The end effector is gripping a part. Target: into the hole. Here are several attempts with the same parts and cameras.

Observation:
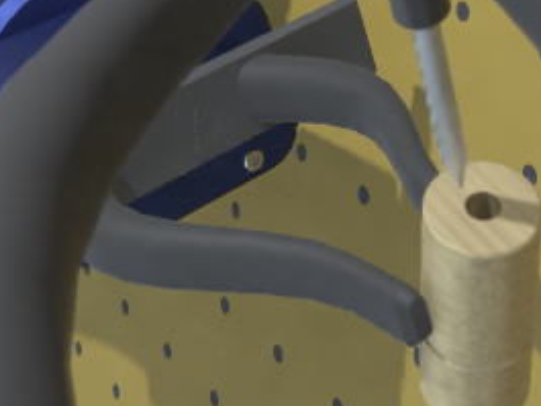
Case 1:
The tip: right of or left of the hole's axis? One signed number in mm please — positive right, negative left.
-3
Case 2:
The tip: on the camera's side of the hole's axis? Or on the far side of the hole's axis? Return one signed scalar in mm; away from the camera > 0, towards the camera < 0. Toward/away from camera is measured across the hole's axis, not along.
+1
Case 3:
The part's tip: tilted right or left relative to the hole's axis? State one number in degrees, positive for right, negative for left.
+10
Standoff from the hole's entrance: 3 mm

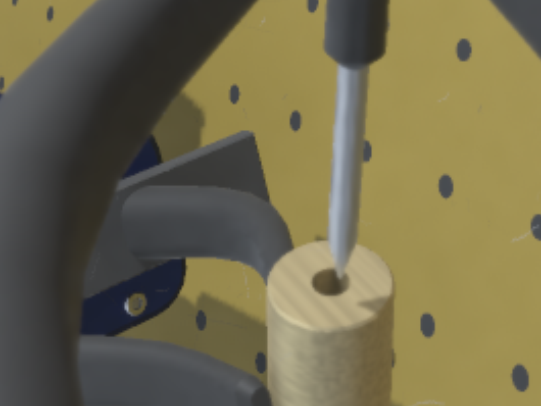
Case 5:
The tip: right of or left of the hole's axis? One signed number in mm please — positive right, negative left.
+1
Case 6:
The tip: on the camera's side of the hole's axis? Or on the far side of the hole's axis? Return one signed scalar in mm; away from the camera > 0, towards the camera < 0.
-4
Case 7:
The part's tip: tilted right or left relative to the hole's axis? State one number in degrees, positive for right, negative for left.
-2
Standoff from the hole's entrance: 4 mm

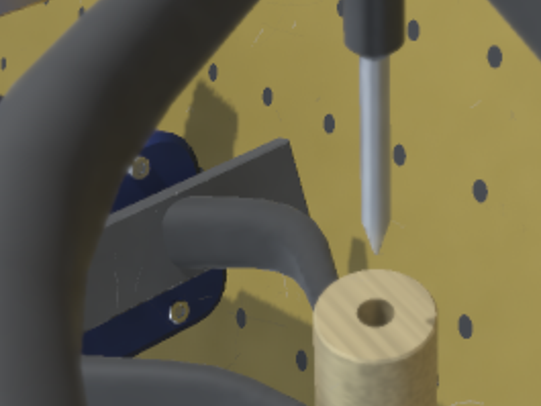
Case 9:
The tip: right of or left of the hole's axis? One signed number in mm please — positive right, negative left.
0
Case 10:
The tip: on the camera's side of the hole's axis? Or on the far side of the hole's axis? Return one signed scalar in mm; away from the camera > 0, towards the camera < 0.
0
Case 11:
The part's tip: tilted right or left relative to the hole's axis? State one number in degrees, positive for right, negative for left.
0
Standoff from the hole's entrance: 11 mm

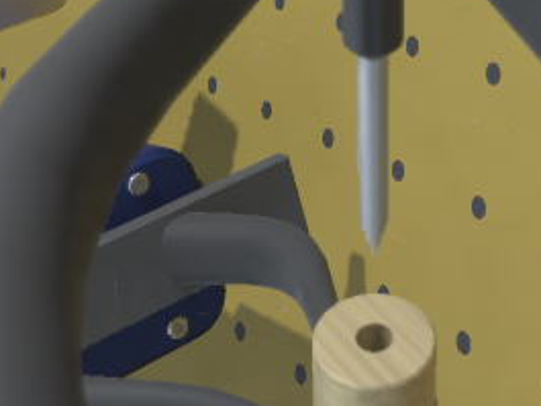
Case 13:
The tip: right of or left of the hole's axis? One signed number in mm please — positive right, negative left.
0
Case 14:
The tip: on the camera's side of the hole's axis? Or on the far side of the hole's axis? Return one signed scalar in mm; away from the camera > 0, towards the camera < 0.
0
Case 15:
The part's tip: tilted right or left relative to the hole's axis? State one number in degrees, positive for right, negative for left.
0
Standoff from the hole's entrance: 15 mm

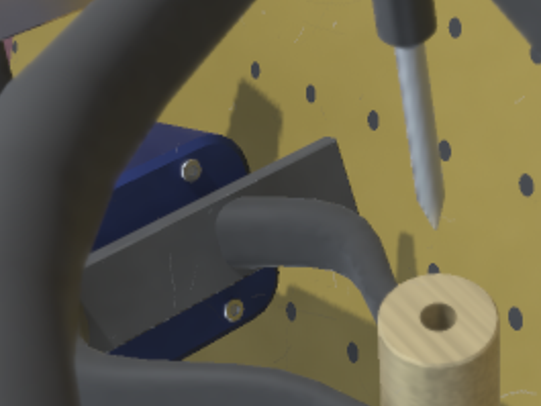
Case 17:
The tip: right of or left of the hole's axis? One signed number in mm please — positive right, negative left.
0
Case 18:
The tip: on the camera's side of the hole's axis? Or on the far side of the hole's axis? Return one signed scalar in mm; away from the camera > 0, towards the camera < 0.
+1
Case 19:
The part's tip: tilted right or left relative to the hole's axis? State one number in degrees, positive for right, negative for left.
+5
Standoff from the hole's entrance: 16 mm

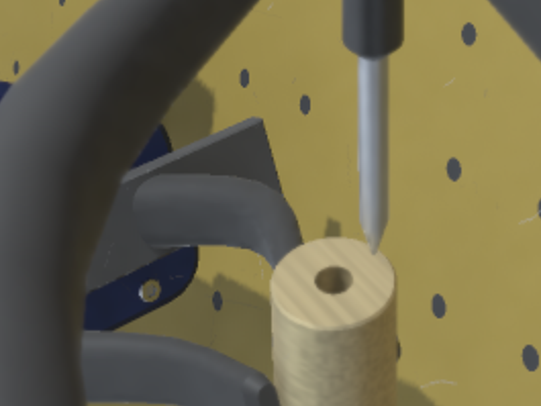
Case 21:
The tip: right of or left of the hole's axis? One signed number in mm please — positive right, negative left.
+6
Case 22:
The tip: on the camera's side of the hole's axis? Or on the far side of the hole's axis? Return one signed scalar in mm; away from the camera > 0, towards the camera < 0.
0
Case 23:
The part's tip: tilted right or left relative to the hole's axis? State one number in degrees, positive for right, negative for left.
0
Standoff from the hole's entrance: 5 mm

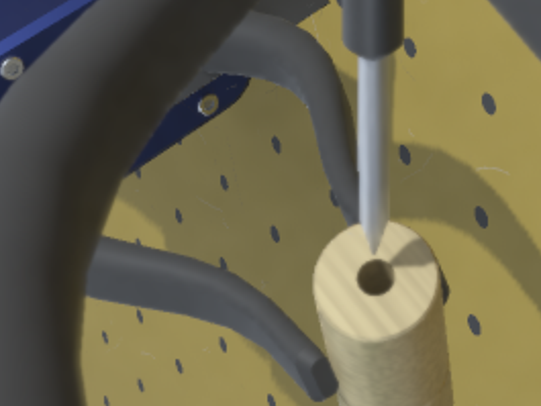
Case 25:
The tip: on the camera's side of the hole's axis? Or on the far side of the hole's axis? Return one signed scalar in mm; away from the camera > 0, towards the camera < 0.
+2
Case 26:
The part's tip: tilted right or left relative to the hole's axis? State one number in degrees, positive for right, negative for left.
-7
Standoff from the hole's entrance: 3 mm
